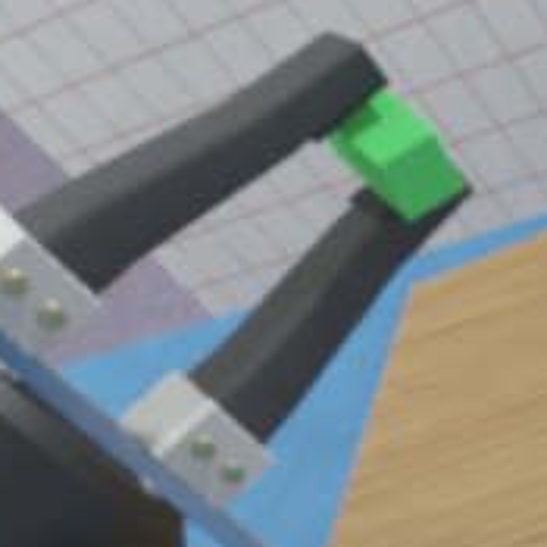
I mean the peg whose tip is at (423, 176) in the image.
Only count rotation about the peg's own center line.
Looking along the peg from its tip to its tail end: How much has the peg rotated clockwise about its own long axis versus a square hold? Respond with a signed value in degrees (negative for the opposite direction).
+8.5

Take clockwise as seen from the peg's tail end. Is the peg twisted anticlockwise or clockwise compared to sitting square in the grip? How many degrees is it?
anticlockwise, 8.5°

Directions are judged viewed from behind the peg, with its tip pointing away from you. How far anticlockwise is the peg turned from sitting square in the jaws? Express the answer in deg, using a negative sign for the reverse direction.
+8.5
